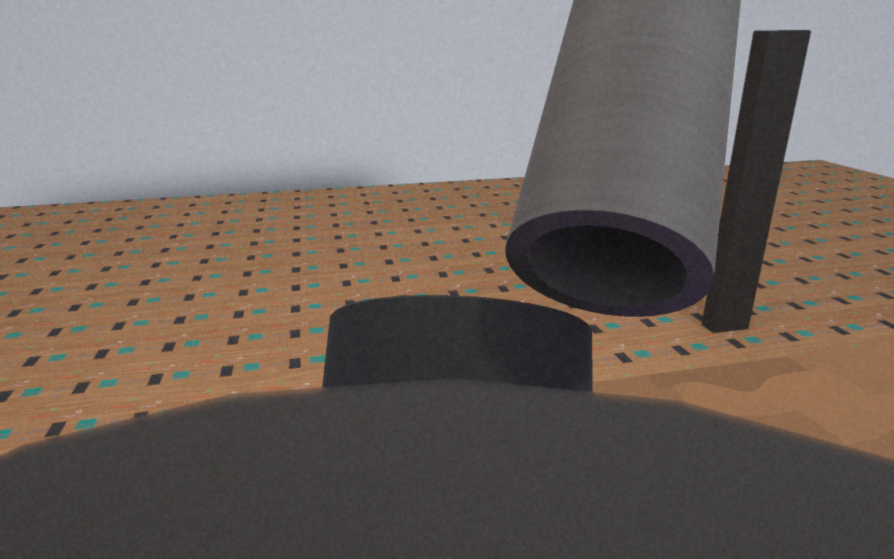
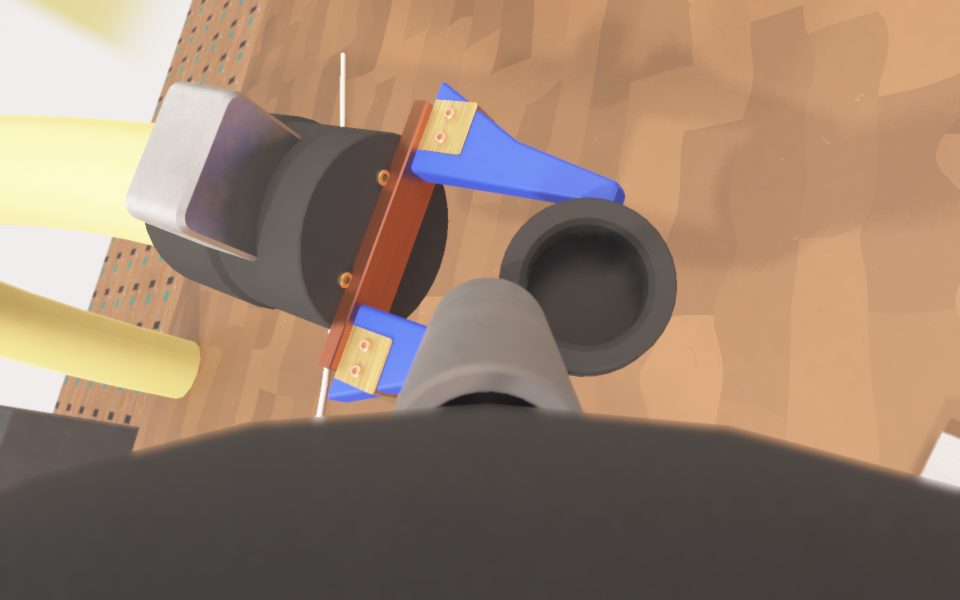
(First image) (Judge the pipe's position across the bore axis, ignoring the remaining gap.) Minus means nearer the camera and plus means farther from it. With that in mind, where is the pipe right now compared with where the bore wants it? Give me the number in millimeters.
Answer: -15.3 mm
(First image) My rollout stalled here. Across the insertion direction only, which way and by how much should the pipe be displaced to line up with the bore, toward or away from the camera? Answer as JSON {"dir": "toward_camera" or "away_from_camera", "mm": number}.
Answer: {"dir": "away_from_camera", "mm": 15.3}
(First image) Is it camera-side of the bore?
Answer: Yes.
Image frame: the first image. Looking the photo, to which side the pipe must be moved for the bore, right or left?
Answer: Left
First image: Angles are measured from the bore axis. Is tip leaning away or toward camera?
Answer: toward
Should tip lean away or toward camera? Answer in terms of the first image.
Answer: away
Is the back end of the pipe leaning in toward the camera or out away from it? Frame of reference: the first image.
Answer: away
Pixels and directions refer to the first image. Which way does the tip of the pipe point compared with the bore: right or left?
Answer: Left
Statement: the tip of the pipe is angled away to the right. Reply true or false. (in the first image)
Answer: false
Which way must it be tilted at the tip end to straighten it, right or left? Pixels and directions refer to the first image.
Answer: right
